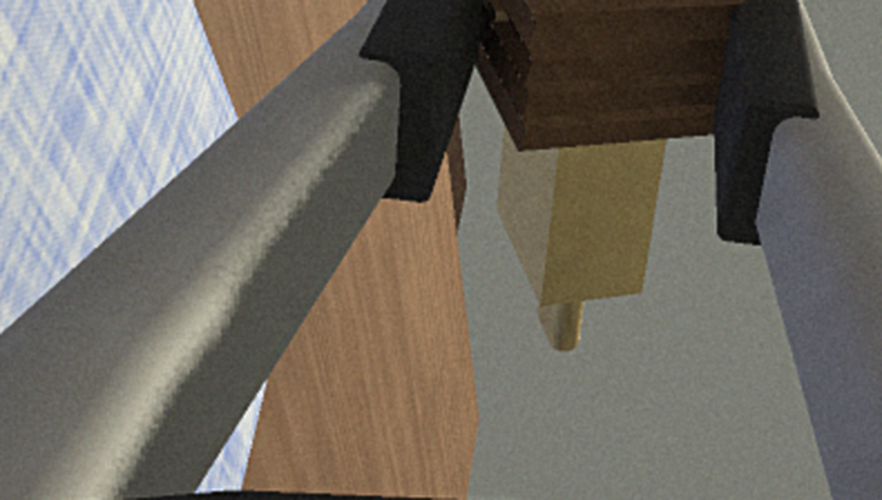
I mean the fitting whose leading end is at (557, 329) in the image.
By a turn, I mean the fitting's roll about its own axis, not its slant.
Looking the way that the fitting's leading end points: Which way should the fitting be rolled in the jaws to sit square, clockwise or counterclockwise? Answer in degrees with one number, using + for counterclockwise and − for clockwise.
-22
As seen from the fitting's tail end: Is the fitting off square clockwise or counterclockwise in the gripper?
counterclockwise
